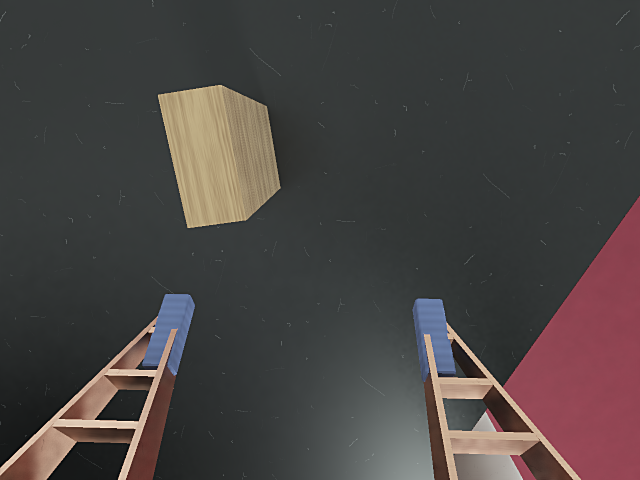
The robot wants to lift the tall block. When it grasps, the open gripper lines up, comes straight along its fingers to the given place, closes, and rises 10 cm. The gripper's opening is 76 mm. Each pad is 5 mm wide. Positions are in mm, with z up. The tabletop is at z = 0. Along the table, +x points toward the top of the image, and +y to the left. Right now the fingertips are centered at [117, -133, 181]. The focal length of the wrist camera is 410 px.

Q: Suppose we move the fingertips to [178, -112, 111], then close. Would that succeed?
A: No

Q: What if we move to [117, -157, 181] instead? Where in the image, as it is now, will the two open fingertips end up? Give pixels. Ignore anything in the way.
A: [263, 300] and [485, 304]

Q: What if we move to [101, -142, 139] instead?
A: [246, 297] and [414, 300]

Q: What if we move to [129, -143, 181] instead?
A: [218, 265] and [445, 268]

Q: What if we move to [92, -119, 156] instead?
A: [184, 330] and [364, 334]

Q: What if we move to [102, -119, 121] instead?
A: [207, 280] and [360, 282]

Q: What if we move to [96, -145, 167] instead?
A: [239, 336] and [435, 341]

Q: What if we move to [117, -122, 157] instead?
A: [186, 275] and [375, 279]

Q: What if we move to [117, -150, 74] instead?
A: [281, 231] and [408, 233]
